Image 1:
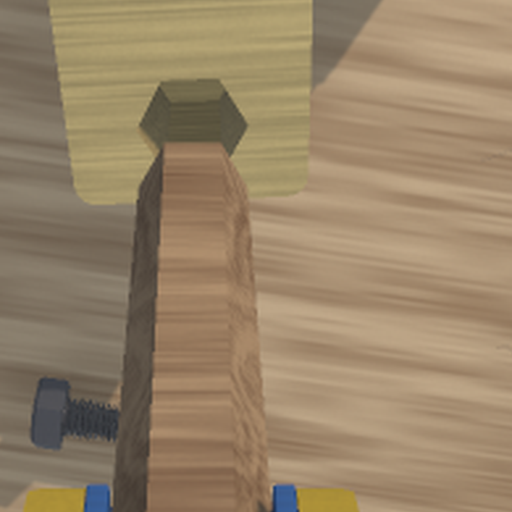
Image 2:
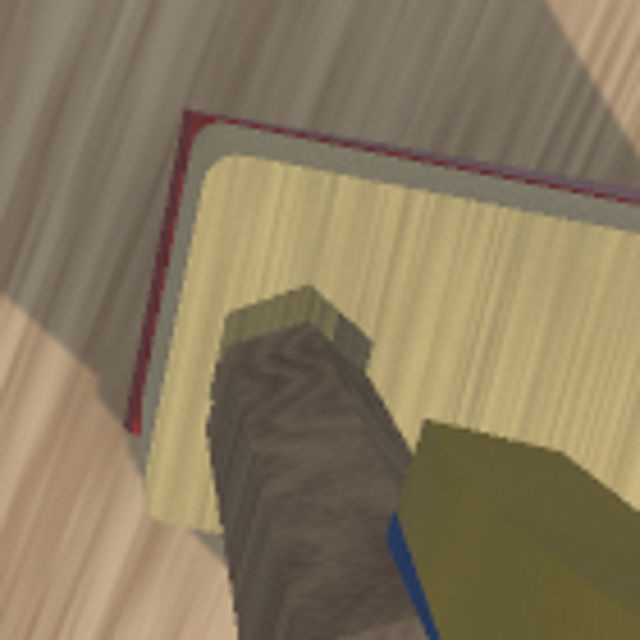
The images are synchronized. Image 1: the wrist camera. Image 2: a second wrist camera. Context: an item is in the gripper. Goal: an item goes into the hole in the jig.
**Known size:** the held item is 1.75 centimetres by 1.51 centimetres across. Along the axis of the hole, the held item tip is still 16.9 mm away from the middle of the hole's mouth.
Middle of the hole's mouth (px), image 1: [192, 128]
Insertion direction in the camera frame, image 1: [0.00, -0.69, 0.73]
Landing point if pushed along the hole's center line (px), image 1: [193, 138]
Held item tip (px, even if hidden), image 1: [192, 184]
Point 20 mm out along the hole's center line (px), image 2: [306, 411]
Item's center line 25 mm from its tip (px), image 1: [192, 268]
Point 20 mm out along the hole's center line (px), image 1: [192, 184]
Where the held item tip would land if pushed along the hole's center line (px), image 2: [274, 367]
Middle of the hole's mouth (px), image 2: [290, 369]
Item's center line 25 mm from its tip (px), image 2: [309, 465]
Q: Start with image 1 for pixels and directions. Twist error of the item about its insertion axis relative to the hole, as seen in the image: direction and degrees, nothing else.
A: clockwise 3°
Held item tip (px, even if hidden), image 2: [287, 402]
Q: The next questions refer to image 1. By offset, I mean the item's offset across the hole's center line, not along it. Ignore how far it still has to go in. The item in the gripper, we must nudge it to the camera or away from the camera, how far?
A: To the camera, 1.8 mm.
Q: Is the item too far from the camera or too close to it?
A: Too far from the camera, by 1.8 mm.
